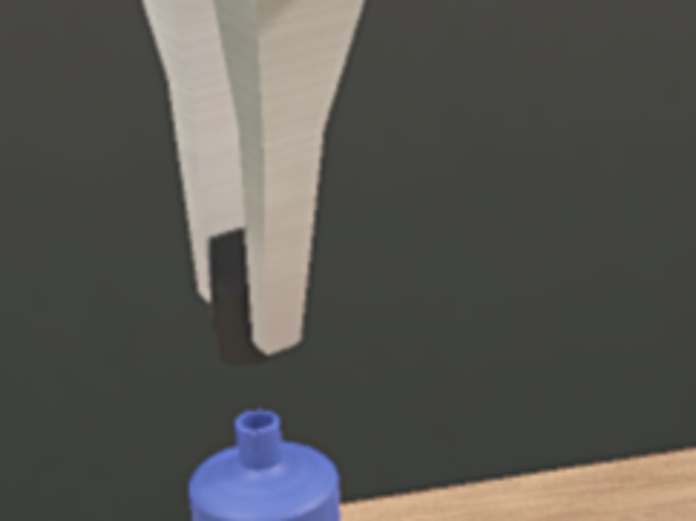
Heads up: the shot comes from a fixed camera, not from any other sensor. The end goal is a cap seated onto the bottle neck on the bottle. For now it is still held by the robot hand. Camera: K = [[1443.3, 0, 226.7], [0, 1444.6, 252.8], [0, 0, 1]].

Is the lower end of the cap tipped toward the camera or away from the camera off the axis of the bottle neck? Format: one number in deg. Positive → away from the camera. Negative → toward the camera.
0
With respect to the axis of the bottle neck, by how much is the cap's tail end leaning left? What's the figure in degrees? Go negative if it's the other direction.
0
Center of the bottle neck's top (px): [257, 420]
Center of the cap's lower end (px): [248, 351]
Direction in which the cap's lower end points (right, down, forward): [0.10, 0.92, 0.38]
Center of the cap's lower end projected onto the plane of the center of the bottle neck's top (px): [255, 421]
